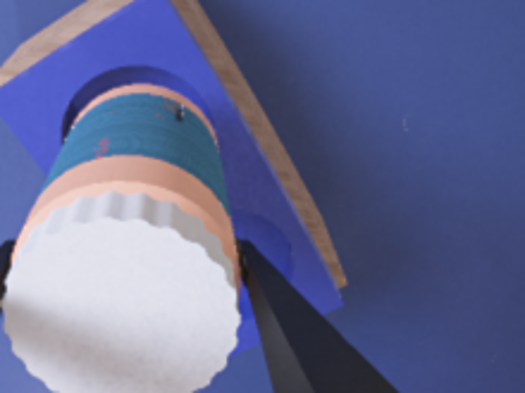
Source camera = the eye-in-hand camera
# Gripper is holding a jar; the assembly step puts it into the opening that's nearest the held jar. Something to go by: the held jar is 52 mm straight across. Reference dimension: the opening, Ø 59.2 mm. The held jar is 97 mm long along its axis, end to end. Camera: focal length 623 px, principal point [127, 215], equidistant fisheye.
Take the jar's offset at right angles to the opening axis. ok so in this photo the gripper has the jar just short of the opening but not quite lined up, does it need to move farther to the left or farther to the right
farther to the left
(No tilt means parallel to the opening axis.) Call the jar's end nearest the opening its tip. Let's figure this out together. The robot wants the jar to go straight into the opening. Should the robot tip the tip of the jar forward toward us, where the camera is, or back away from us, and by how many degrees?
Forward toward us, 3 degrees.
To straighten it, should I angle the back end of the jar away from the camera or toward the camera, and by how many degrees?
Away from the camera, 3 degrees
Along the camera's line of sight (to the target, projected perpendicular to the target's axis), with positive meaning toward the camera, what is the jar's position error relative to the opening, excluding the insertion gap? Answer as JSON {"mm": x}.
{"mm": 3.8}
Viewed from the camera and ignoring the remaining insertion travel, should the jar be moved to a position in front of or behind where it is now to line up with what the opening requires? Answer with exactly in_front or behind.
behind
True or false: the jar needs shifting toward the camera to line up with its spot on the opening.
False
